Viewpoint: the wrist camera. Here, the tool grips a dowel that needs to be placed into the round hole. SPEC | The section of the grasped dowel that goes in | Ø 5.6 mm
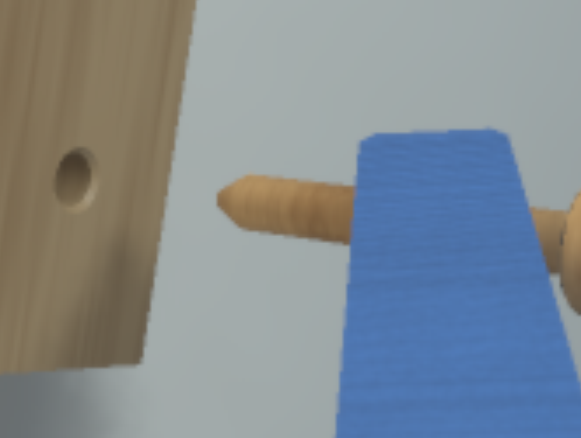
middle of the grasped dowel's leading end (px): (222, 198)
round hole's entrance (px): (77, 180)
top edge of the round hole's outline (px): (82, 153)
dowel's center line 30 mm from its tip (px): (485, 233)
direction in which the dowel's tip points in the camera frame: [-0.81, -0.13, 0.57]
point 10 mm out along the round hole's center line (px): (150, 194)
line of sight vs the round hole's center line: 49 degrees
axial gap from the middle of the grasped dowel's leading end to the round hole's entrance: 18.2 mm
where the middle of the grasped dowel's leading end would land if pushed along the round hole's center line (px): (85, 172)
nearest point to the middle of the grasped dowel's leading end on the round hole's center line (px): (214, 207)
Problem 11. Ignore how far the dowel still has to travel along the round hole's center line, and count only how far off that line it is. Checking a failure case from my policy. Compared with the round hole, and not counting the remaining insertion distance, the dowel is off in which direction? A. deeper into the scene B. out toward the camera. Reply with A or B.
A
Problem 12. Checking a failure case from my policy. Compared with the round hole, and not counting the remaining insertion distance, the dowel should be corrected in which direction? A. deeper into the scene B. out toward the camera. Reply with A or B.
B
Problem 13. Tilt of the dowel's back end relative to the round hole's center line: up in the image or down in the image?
up
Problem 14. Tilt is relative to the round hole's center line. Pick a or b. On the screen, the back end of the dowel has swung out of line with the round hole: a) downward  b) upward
b
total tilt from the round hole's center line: 4 degrees
